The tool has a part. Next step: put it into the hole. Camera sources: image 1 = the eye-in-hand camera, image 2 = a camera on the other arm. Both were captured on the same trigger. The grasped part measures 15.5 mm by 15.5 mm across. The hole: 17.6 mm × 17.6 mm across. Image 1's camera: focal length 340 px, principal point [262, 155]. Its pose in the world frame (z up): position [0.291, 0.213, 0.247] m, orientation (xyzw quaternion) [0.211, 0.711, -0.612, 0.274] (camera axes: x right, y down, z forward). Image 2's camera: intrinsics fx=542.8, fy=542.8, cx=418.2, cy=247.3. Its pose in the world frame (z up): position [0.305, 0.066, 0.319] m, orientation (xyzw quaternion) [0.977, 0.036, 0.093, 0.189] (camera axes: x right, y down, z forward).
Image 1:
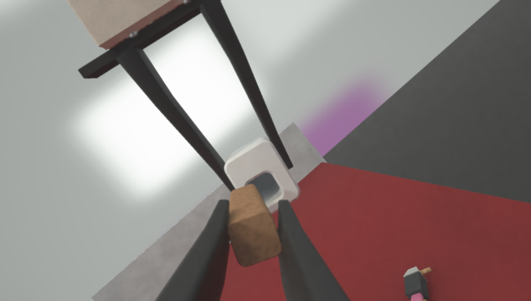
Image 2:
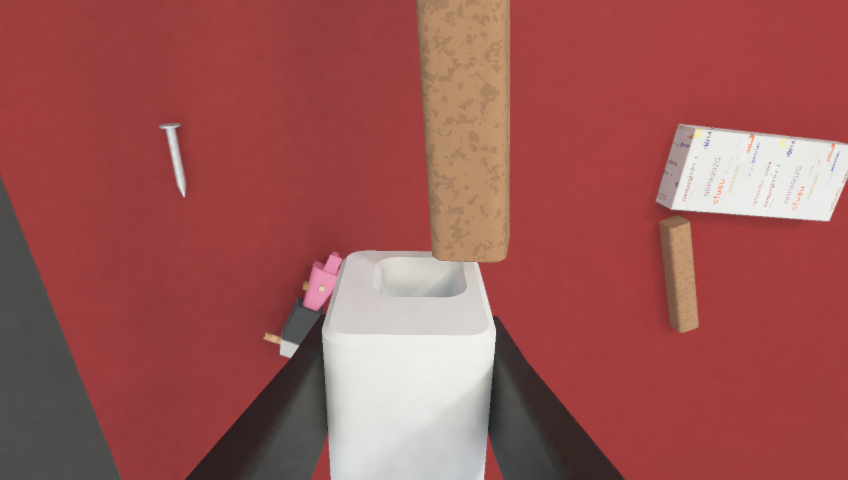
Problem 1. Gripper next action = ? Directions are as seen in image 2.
Swing the part's rear end 5 degrees right and 3 degrees away from the camera, pivoting on its tip. Turn it 13 degrees counterclockwise, as seen from its rear end. Shift the part 11 mm left and 2 mm away from the camera. Then push it straight in.

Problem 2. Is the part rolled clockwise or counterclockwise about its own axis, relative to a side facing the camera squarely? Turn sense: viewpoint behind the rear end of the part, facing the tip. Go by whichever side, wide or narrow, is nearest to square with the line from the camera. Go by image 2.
clockwise

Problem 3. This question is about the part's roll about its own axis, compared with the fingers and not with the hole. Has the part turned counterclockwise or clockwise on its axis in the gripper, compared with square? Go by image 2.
counterclockwise

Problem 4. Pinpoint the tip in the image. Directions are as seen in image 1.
[246, 199]

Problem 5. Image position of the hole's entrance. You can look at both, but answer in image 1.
[264, 190]

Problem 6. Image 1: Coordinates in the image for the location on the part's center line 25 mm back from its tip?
[247, 207]

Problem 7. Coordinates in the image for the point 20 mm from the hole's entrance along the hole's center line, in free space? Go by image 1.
[265, 197]

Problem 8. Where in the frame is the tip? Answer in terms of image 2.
[471, 246]

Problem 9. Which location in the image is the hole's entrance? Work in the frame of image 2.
[419, 275]

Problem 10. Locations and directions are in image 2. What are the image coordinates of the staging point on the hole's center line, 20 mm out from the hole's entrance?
[421, 189]

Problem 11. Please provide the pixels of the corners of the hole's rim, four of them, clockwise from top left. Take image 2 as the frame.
[382, 259], [455, 260], [461, 294], [378, 293]

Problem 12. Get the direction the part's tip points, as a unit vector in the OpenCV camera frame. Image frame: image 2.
[0.07, 0.90, 0.42]

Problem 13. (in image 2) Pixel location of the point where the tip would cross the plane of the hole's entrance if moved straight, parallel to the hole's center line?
[469, 280]

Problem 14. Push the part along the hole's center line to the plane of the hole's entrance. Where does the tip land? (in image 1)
[246, 196]
